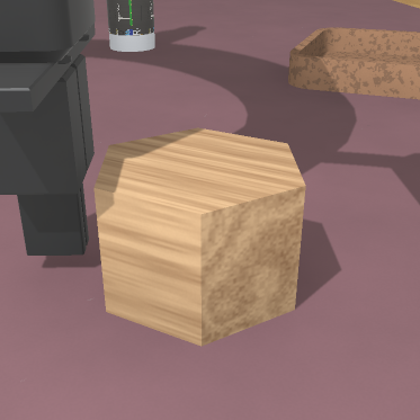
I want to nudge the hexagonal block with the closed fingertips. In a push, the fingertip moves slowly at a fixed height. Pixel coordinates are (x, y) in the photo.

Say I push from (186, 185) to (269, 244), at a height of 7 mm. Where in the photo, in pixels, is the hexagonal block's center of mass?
(199, 225)

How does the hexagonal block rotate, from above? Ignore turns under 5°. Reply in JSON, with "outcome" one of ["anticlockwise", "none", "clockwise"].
{"outcome": "clockwise"}
